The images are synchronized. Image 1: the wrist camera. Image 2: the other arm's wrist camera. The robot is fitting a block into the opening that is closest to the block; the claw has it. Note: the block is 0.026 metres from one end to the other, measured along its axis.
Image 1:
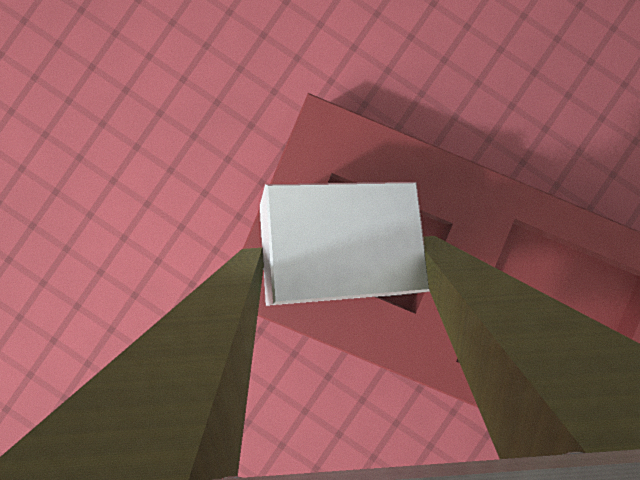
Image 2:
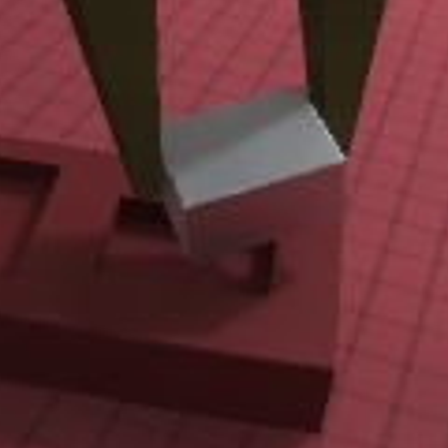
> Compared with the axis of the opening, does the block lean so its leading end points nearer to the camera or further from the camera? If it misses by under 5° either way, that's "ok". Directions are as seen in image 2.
Further
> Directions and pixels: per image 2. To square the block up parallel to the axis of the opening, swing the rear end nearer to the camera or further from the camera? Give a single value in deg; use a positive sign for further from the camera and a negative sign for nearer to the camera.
13
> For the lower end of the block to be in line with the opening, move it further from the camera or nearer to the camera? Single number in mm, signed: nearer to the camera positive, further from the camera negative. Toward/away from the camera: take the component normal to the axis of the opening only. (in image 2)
9
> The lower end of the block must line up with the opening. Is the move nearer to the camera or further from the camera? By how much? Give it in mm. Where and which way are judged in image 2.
9 mm nearer
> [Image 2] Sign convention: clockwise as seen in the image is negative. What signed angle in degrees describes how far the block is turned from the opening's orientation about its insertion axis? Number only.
26
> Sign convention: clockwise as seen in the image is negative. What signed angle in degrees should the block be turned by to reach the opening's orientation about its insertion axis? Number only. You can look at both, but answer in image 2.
-26
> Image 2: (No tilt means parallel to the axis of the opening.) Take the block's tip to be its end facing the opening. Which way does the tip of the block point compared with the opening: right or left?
Right
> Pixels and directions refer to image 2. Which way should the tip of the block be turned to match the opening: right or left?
Left
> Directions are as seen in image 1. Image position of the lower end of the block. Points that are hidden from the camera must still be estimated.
(329,251)
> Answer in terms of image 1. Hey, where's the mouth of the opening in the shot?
(373,243)
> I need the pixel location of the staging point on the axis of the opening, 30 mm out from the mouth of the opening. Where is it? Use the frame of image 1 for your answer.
(387,243)
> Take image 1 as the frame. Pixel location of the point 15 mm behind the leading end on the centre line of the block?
(340,244)
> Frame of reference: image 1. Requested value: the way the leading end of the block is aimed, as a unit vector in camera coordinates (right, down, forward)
[-0.21, 0.17, 0.96]
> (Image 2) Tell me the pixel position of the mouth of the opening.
(190,244)
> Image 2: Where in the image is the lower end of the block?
(247,203)
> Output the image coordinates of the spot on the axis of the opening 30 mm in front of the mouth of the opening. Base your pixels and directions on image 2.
(199,161)
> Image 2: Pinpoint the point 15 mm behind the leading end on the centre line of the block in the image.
(245,168)
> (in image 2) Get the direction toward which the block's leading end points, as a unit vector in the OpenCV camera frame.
[0.10, 0.70, 0.71]
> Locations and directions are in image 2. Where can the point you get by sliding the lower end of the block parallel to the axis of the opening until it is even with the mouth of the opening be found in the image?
(242,233)
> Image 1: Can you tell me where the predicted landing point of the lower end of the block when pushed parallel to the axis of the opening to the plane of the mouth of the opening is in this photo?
(328,250)
